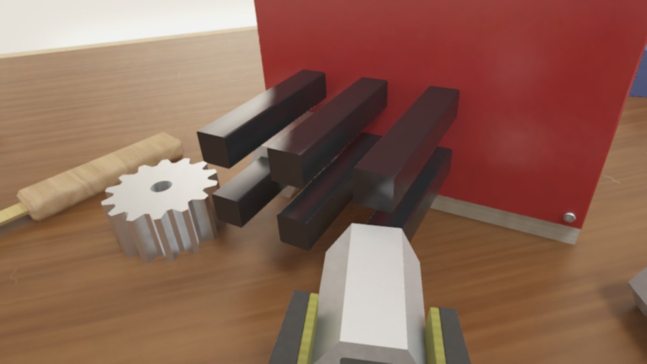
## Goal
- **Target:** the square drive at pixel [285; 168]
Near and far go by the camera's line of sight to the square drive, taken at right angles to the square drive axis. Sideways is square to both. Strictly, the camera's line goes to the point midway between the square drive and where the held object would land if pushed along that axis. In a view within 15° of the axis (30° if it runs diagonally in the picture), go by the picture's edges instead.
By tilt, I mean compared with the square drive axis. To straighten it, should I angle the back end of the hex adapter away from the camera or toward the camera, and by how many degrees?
Away from the camera, 13 degrees
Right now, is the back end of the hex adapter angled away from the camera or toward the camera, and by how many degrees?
Toward the camera, 13 degrees
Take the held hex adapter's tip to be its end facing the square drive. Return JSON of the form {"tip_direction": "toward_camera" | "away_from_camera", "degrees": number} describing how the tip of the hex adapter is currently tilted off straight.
{"tip_direction": "away_from_camera", "degrees": 13}
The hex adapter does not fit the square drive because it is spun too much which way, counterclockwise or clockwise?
clockwise
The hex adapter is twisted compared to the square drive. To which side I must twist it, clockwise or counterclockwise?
Counterclockwise
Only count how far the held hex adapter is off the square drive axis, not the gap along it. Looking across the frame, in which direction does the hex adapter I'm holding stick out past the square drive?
To the right.
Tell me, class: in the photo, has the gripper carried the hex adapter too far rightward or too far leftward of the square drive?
It has carried it too far rightward.
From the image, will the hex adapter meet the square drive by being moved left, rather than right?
Yes
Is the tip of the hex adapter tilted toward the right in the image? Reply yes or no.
no
